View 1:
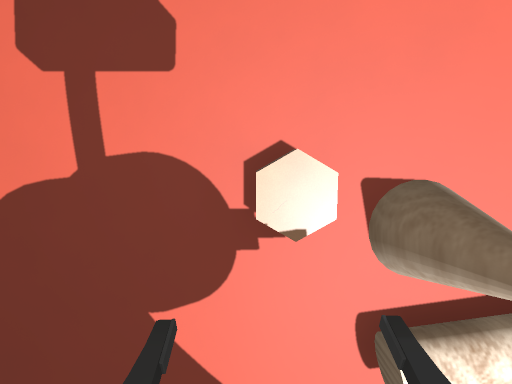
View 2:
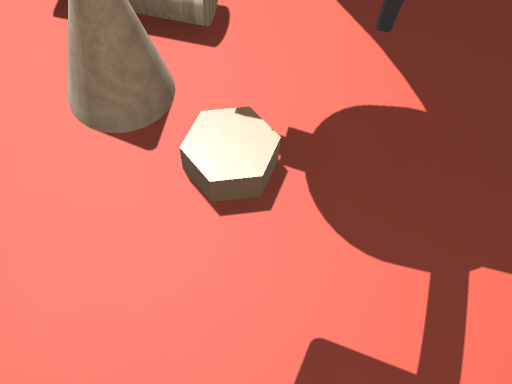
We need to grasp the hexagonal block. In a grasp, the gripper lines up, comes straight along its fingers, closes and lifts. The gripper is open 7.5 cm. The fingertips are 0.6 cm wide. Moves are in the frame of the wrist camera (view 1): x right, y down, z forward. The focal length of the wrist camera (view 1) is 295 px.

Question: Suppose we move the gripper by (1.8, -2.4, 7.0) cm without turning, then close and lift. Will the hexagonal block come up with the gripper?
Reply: No

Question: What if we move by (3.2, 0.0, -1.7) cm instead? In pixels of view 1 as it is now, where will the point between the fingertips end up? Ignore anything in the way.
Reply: (385, 346)

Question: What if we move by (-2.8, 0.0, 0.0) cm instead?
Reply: (202, 321)

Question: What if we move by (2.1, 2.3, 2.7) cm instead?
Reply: (319, 346)
